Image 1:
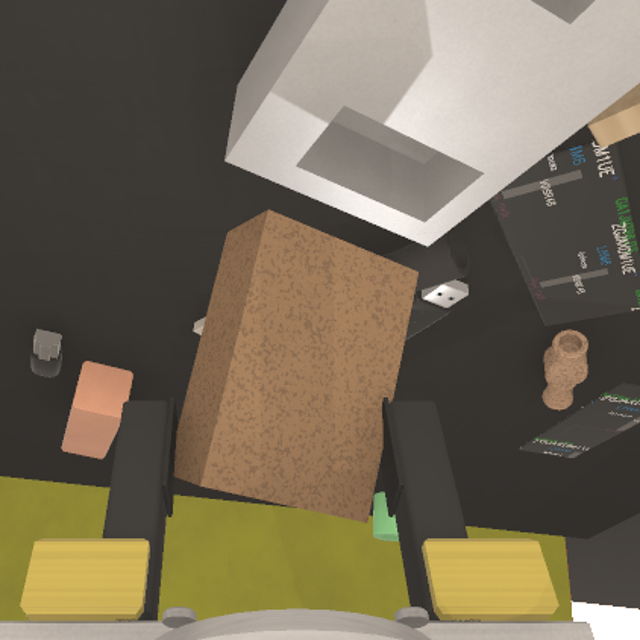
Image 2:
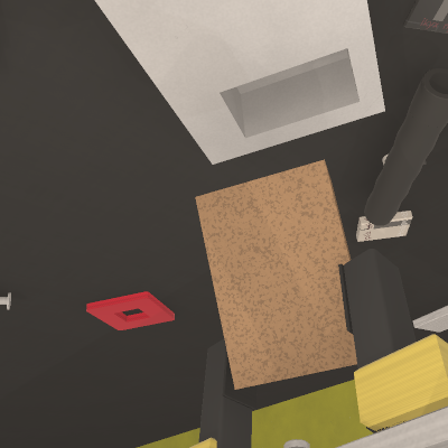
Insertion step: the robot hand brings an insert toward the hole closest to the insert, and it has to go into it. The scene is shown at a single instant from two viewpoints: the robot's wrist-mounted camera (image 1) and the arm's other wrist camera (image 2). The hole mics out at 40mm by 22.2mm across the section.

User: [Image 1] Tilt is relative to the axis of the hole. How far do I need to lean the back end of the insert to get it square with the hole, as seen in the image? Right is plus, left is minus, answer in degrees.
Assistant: 9°
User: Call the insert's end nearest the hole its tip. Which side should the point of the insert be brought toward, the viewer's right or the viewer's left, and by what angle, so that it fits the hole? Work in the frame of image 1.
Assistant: The viewer's left, 9°
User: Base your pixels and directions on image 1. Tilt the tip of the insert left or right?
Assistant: Left
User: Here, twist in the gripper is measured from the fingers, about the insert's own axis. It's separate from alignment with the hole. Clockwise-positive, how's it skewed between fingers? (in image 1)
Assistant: +25°
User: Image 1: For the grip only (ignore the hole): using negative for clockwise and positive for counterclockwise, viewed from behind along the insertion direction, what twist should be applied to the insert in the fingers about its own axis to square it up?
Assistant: 25°
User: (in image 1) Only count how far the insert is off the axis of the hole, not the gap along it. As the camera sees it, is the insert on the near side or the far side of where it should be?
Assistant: the near side
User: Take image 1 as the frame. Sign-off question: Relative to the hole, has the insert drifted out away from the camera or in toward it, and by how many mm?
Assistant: In toward the camera, 2 mm
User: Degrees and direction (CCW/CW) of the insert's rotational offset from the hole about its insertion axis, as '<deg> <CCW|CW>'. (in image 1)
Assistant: 3 CW
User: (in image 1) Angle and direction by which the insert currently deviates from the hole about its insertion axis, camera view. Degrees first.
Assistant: 3° clockwise
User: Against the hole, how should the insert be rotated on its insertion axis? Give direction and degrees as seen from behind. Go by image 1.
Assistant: Anticlockwise 3°
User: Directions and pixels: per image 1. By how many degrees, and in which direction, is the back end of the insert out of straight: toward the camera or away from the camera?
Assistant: 17°, away from the camera
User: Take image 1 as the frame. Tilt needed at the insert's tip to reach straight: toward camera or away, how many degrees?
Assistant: Away, 17°
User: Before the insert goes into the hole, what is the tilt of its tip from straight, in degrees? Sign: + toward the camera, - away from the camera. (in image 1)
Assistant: +17°
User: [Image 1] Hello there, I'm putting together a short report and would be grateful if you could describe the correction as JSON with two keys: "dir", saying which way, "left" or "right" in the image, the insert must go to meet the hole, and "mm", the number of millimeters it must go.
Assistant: {"dir": "right", "mm": 15}
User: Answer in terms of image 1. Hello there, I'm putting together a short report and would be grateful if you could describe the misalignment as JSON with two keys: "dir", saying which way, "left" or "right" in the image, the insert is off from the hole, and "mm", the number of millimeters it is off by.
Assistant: {"dir": "left", "mm": 15}
